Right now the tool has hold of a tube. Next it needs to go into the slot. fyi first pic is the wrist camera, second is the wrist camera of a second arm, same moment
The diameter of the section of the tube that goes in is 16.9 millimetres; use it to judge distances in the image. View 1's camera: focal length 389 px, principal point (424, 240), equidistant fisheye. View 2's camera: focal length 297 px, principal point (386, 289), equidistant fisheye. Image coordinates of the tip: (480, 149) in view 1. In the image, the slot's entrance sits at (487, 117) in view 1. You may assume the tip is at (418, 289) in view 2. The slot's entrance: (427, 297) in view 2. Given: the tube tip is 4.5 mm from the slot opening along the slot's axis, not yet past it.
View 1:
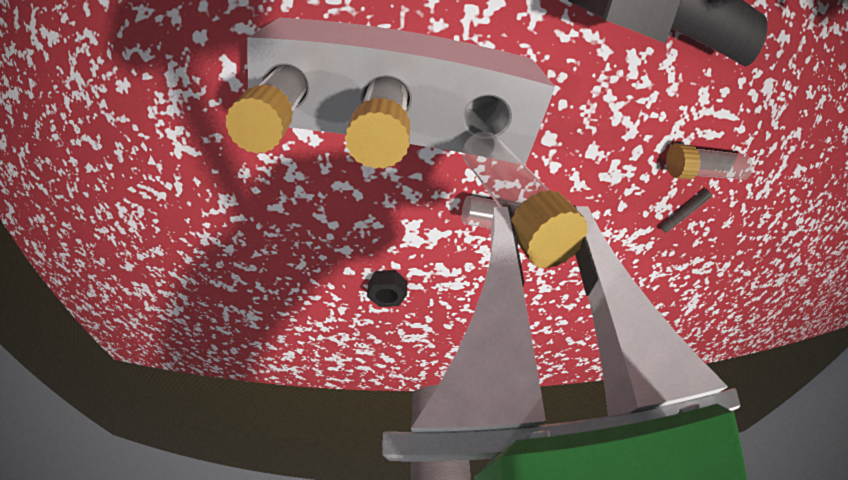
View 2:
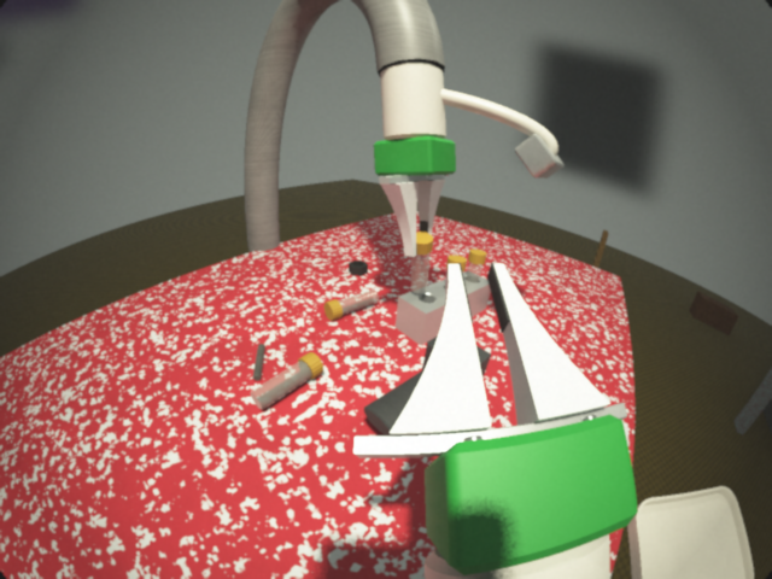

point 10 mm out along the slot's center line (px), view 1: (490, 128)
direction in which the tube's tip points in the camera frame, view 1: [-0.25, -0.60, 0.76]
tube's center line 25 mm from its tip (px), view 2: (420, 270)
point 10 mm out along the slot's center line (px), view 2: (428, 289)
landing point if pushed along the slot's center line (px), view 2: (418, 292)
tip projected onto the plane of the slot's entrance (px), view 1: (479, 143)

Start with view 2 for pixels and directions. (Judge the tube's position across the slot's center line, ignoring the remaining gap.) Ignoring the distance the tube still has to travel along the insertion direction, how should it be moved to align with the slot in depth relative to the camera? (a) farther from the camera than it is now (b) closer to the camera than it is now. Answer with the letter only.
b

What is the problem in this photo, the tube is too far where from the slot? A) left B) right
A

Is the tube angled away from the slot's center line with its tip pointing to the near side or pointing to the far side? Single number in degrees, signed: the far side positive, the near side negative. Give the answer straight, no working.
15

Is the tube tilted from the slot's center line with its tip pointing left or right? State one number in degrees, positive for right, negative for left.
3

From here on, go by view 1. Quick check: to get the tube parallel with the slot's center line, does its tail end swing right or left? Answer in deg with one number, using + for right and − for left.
-15

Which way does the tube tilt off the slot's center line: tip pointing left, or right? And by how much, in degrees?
15 deg left
